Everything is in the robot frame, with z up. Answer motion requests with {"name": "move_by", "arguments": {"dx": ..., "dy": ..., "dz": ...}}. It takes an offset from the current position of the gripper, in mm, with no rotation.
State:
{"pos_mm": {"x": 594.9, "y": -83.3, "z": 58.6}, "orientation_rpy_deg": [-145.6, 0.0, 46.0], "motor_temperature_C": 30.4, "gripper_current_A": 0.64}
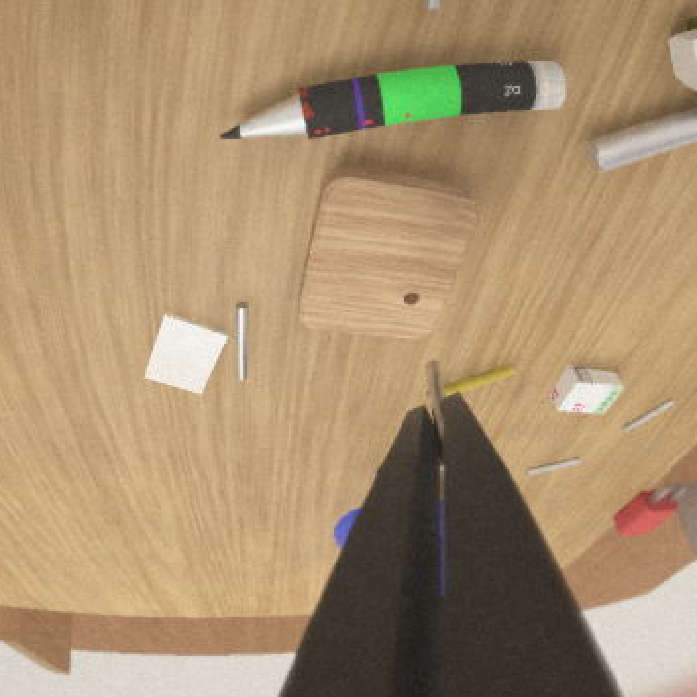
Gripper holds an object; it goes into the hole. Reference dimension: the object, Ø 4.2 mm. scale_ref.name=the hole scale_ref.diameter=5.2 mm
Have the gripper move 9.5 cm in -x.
{"name": "move_by", "arguments": {"dx": -95.0, "dy": 0.0, "dz": 0.0}}
